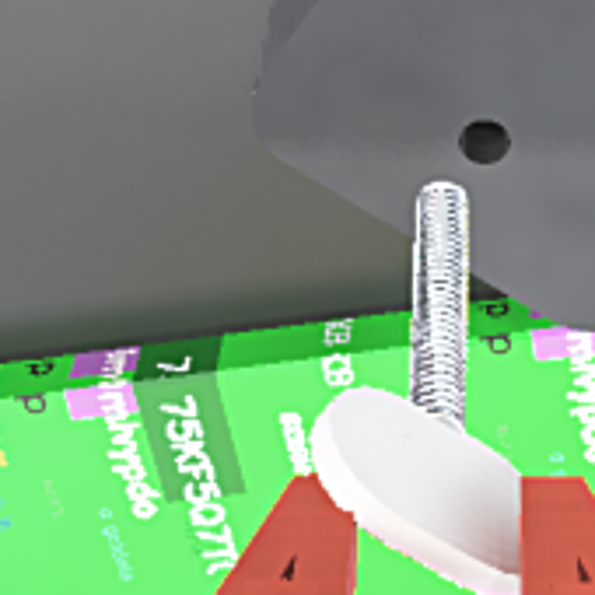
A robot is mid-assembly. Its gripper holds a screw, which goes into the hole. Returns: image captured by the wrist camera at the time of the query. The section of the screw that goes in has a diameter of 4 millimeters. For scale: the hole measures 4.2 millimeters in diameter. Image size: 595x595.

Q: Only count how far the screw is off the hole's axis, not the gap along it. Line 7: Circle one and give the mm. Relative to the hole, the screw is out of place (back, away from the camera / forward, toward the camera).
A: Forward, toward the camera, 0.6 mm
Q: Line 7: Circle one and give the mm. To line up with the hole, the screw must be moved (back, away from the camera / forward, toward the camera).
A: Back, away from the camera, 0.6 mm
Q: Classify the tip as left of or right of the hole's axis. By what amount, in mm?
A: left, 3.3 mm
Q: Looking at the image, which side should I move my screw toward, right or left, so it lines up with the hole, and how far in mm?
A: Right, 3.3 mm
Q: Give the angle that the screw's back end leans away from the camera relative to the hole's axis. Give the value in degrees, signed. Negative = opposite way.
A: -1
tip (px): (442, 201)
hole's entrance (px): (484, 142)
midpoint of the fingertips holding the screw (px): (439, 505)
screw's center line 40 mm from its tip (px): (433, 525)
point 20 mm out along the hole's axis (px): (484, 273)
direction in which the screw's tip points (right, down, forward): [0.01, -0.48, 0.88]
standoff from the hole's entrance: 10.7 mm
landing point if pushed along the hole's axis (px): (445, 135)
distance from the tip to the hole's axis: 3.3 mm
